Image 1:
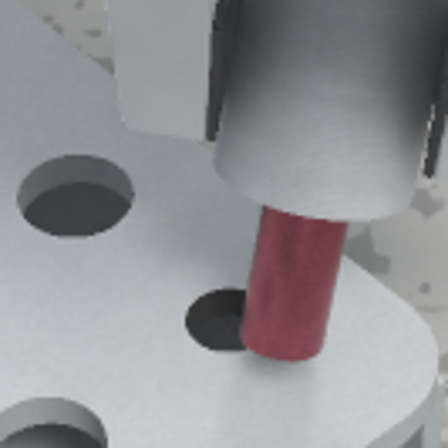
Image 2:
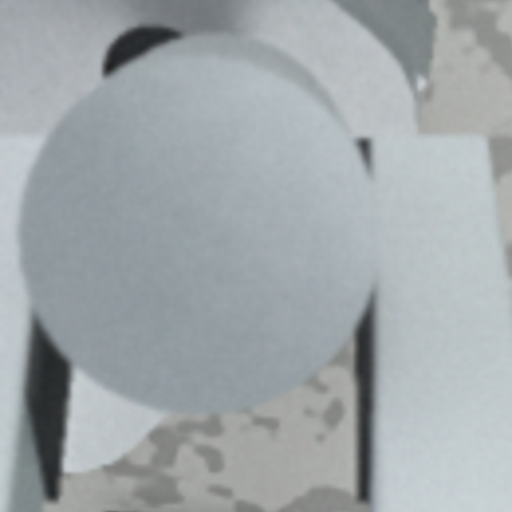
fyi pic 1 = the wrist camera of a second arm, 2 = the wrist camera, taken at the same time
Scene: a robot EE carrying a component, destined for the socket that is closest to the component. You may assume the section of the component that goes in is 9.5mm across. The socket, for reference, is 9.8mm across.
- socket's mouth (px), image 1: [228, 320]
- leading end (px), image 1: [280, 341]
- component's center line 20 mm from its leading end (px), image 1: [314, 171]
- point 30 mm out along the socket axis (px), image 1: [225, 115]
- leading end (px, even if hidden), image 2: [223, 141]
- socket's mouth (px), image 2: [155, 74]
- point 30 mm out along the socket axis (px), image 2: [87, 237]
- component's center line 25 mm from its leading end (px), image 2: [215, 173]
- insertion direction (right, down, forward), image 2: [0.10, -0.48, 0.87]
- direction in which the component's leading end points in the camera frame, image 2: [-0.03, -0.13, 0.99]
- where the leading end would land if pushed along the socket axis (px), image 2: [227, 126]
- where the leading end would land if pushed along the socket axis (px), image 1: [280, 359]

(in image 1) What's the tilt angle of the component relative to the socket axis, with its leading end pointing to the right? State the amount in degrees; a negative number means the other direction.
-10

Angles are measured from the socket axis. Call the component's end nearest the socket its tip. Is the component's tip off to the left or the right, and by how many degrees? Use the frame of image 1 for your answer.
The left, 10°

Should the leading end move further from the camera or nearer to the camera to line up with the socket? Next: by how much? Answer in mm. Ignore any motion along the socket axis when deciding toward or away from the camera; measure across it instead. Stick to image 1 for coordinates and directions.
6 mm further

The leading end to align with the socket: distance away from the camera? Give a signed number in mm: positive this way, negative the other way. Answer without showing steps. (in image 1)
6

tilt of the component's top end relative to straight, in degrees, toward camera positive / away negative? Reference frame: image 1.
-20°

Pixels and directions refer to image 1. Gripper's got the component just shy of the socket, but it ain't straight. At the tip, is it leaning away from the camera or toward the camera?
Toward

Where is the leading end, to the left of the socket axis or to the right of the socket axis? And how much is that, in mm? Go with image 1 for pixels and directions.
6 mm right

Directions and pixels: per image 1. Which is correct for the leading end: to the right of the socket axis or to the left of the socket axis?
right

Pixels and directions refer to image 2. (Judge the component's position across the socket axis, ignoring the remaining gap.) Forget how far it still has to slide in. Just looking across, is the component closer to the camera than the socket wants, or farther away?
farther away
